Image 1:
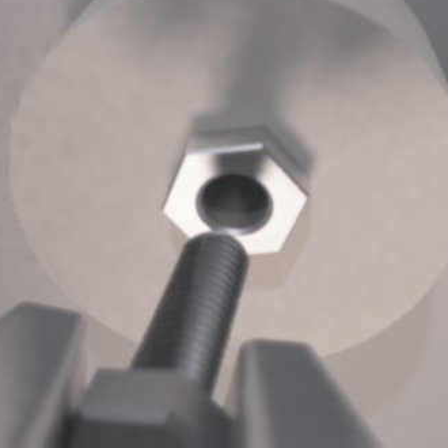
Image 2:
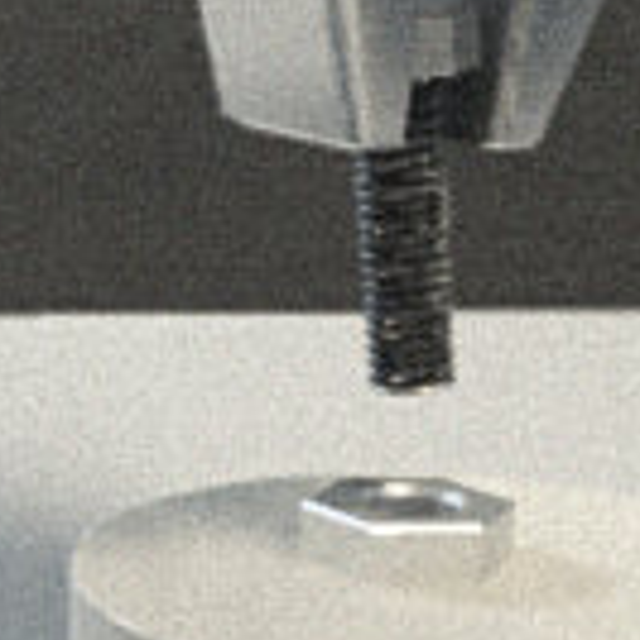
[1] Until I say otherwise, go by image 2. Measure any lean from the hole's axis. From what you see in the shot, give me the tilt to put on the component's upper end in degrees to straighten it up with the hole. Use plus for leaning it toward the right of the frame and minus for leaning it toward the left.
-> 6°

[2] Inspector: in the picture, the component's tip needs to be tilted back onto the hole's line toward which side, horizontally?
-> Left

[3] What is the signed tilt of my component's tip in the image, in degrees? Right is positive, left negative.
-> 6°

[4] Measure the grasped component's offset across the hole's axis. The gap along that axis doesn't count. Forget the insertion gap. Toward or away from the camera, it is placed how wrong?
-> Too much toward the camera
